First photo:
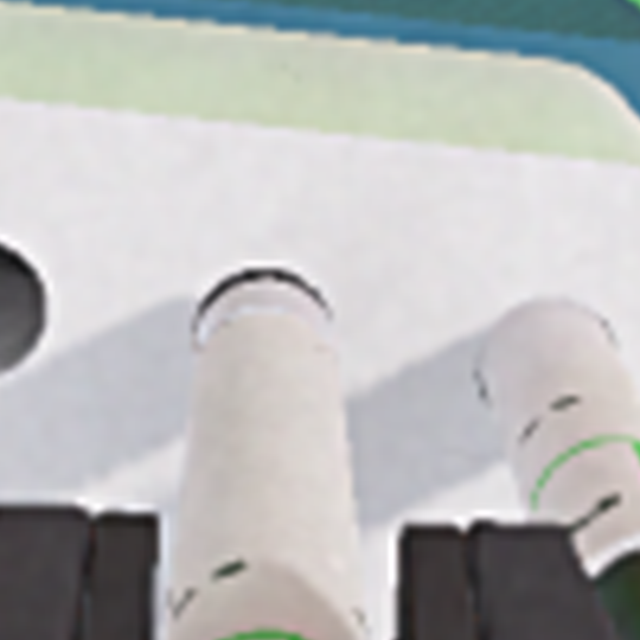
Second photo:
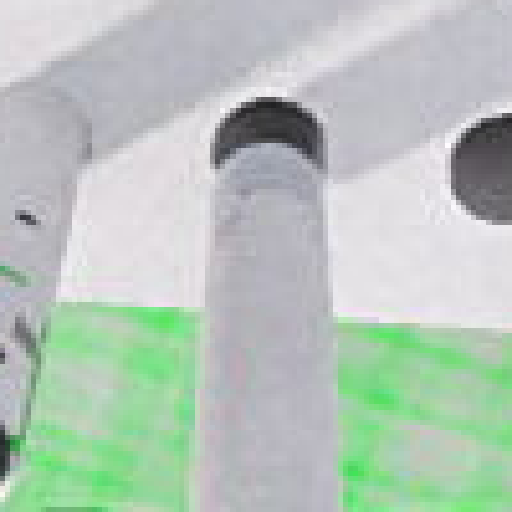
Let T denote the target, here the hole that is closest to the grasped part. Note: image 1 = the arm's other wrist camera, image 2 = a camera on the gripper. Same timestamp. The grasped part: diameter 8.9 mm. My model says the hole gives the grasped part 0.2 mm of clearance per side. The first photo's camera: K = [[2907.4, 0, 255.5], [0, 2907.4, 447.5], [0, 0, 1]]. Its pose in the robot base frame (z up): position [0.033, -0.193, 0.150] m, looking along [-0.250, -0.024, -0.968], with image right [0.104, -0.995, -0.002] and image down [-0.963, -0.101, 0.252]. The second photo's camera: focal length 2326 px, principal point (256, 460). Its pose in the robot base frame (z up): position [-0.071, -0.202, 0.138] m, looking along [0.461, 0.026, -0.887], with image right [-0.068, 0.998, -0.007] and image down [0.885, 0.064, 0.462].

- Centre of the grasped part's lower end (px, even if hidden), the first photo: (265, 345)
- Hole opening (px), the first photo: (263, 337)
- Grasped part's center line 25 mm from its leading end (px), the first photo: (266, 444)
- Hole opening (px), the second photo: (269, 153)
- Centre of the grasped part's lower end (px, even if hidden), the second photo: (268, 194)
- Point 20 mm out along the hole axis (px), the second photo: (268, 250)
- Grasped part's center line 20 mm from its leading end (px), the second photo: (267, 298)
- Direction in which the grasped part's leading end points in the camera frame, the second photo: [0.01, -0.46, 0.89]
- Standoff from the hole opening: 6.5 mm
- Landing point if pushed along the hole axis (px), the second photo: (268, 164)
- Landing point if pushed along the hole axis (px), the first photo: (265, 324)
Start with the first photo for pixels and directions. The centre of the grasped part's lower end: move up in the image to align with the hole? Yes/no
No
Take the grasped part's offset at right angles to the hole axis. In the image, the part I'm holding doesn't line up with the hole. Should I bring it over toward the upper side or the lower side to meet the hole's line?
lower
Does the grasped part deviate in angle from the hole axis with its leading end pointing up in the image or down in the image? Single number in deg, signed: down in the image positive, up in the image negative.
0.0
